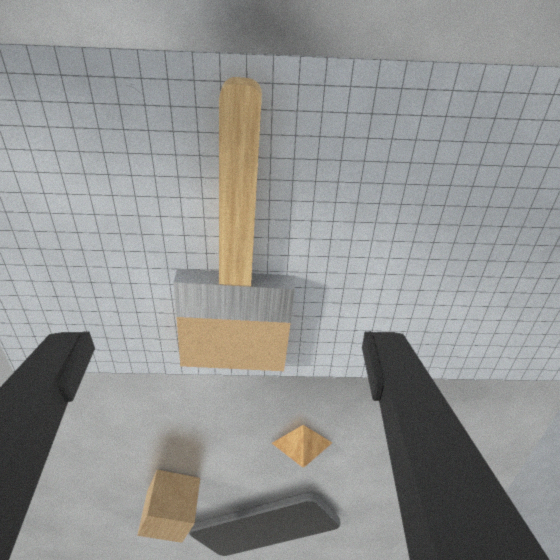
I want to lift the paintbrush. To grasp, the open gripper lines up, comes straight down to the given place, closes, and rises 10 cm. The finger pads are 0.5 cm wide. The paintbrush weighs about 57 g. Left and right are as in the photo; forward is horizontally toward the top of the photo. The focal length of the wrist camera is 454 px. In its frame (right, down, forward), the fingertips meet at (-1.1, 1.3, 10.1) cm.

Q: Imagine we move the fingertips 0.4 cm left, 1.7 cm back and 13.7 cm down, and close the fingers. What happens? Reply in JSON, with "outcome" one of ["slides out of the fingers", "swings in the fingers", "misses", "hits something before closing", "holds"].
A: {"outcome": "holds"}

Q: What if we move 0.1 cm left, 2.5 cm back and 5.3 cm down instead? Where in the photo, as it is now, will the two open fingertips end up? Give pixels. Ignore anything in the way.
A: (157, 280) and (329, 280)

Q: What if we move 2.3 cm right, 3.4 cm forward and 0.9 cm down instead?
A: (183, 178) and (493, 179)

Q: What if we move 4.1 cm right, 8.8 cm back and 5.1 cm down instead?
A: (278, 397) and (416, 397)

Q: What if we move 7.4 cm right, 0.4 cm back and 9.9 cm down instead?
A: (358, 167) and (506, 168)

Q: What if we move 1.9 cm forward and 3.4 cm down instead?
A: (116, 188) and (350, 189)

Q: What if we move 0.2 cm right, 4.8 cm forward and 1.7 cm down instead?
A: (69, 91) and (390, 93)

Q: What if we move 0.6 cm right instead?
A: (119, 338) and (388, 338)
